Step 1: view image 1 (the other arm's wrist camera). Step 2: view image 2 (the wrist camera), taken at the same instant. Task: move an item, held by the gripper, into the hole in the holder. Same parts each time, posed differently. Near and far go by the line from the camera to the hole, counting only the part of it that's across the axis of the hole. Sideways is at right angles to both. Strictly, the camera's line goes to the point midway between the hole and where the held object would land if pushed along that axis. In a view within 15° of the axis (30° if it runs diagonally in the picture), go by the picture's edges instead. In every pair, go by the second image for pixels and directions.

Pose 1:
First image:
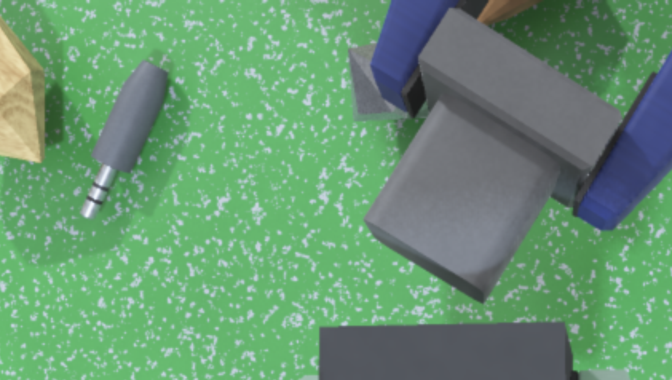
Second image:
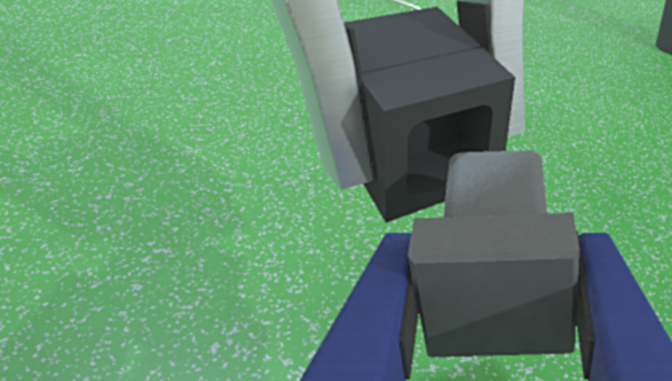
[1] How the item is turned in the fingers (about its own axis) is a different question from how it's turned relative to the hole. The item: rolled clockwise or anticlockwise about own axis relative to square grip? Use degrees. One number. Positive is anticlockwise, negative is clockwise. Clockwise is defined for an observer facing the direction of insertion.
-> +3
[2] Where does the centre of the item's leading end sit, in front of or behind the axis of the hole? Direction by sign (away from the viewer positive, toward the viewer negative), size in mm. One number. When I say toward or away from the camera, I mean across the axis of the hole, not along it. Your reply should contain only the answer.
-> +5.5
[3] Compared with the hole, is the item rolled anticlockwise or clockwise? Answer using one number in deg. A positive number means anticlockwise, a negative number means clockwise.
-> +8
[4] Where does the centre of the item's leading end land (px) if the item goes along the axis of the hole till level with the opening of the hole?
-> (469, 154)
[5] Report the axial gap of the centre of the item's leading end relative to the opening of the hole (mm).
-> 12.7 mm

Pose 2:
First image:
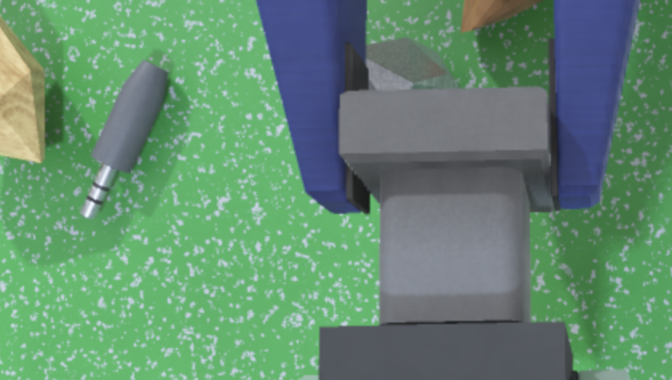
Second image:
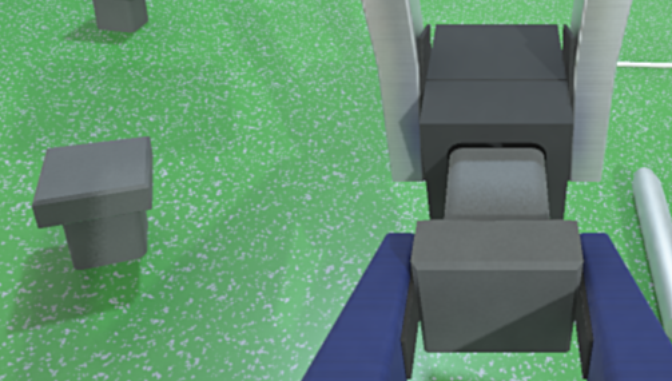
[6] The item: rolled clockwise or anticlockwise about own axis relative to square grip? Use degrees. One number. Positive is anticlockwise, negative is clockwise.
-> 0
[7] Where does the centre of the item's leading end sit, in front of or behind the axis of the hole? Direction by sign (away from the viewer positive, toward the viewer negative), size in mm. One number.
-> -0.2
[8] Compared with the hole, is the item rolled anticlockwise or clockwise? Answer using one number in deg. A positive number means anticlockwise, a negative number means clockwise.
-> 0
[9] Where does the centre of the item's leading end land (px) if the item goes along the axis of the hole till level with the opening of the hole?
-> (496, 177)
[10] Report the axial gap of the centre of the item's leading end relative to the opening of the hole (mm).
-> 1.4 mm

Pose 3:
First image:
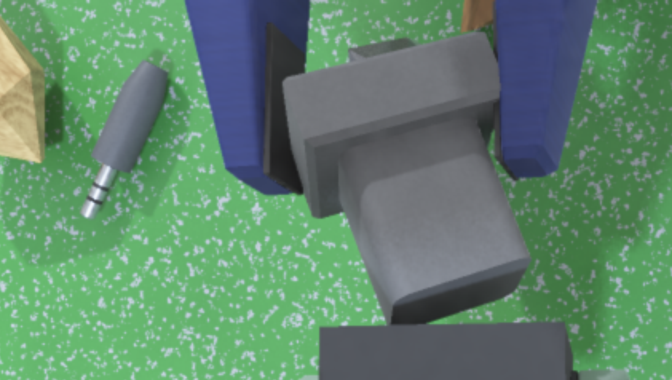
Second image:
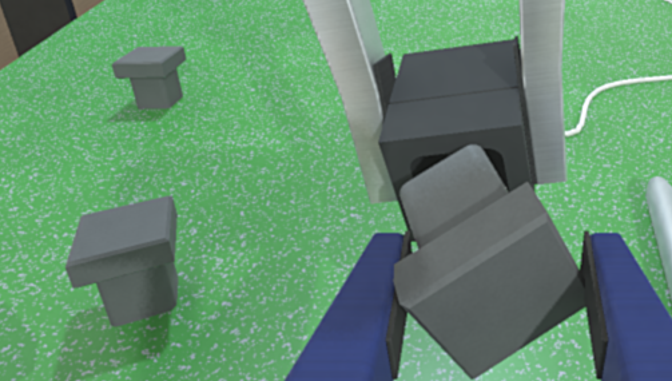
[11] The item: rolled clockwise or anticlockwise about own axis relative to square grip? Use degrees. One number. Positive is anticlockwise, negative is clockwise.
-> +24
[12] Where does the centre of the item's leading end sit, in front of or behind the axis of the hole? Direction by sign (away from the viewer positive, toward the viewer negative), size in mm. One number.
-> -3.6
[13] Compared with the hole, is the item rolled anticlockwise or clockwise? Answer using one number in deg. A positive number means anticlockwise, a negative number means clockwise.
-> +15
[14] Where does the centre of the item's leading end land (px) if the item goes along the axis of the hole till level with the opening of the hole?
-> (457, 175)
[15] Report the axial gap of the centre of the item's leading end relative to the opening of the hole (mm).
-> 6.1 mm

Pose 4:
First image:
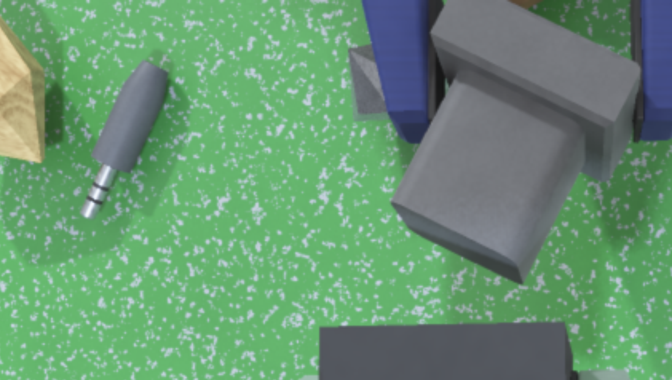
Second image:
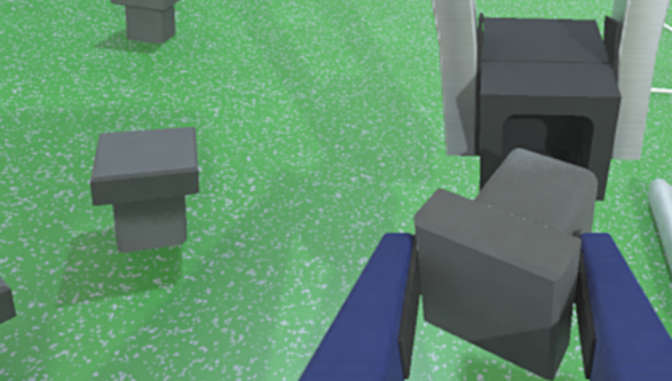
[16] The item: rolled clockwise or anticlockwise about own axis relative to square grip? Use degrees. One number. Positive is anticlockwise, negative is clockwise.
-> 0
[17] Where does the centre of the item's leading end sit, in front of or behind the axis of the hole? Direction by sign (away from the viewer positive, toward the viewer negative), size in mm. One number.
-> +0.4
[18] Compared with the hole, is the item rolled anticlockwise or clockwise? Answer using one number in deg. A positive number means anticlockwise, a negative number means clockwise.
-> +2
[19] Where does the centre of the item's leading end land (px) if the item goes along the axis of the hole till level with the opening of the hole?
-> (546, 152)
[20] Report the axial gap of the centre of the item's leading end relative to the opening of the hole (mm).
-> 14.9 mm

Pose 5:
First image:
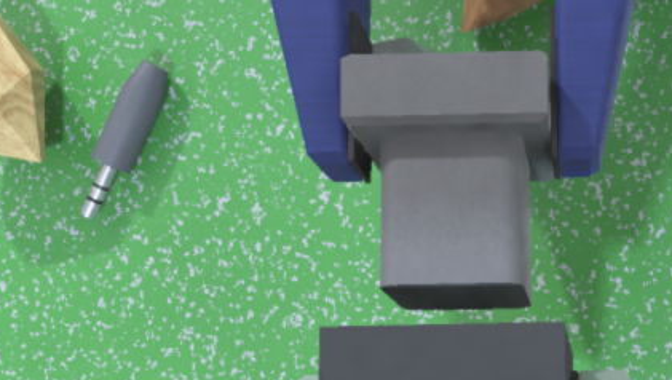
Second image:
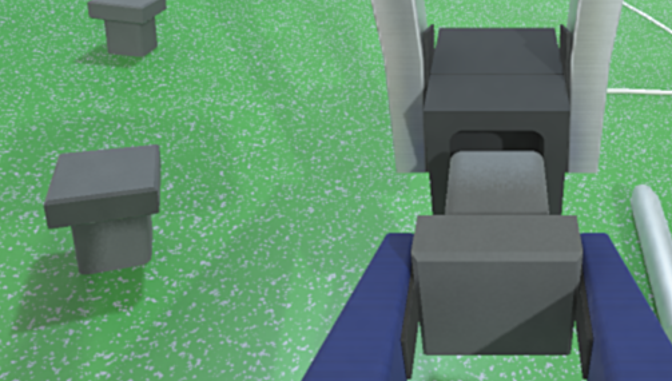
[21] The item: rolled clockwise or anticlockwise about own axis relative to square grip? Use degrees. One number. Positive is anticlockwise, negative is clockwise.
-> 0
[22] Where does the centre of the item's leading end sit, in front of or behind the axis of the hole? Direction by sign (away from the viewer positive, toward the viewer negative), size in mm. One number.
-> 0.0
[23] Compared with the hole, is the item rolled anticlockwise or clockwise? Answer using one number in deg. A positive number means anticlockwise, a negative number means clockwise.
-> 0
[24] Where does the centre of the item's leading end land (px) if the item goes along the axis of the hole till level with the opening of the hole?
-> (497, 167)
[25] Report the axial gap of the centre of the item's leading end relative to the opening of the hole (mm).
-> 6.8 mm
